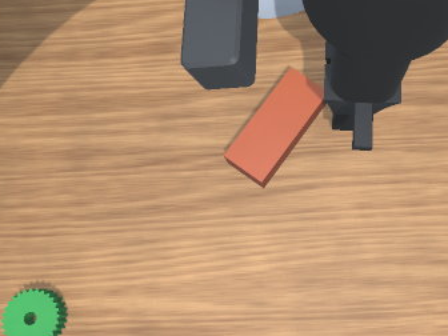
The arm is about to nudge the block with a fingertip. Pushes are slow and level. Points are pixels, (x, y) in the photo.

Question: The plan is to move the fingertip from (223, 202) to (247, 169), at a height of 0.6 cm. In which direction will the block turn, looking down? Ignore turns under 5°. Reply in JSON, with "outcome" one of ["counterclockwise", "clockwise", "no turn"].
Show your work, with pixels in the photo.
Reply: In the photo, it goes mostly up.
The center of mass is at (277, 128).
The push's line passes through the center of mass.
Pushing up, through the center of mass, slides it with almost no turn.
Answer: {"outcome": "no turn"}
